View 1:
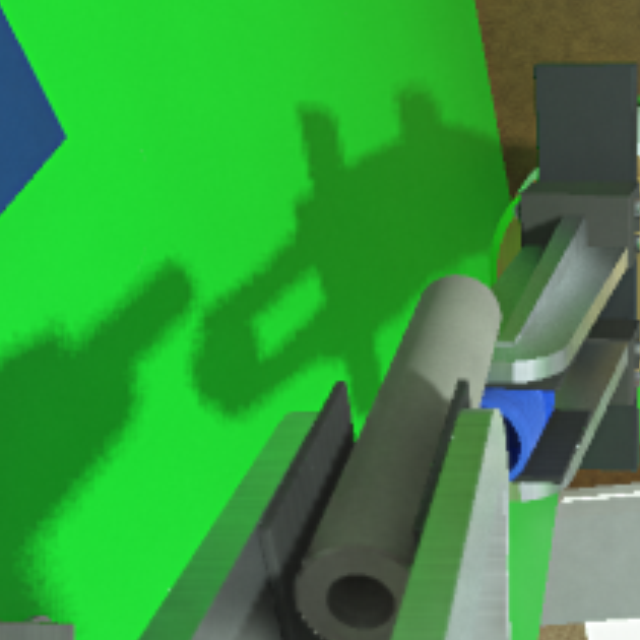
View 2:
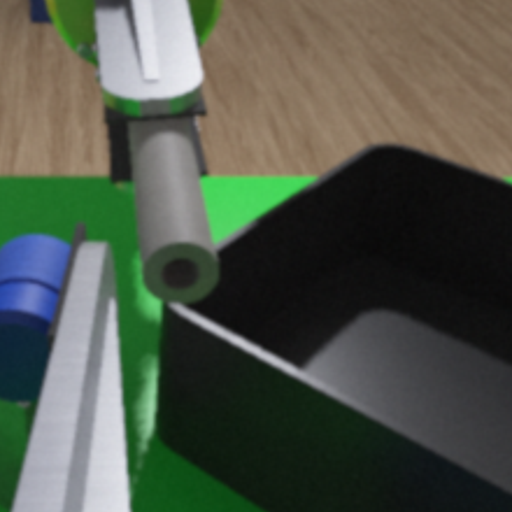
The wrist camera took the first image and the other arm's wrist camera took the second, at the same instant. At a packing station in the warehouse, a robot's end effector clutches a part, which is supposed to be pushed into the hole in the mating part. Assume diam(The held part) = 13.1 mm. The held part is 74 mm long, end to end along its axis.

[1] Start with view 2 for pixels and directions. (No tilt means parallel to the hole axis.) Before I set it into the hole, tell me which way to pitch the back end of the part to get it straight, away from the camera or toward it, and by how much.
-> Away from the camera by 7°

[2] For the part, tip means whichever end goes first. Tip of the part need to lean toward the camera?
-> Yes

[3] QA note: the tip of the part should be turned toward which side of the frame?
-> Left

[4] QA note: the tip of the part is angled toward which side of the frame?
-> Right

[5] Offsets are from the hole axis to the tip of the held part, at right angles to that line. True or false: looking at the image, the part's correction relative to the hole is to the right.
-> False

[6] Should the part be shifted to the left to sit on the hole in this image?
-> Yes

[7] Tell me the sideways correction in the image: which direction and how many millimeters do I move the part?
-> Left, 23 mm
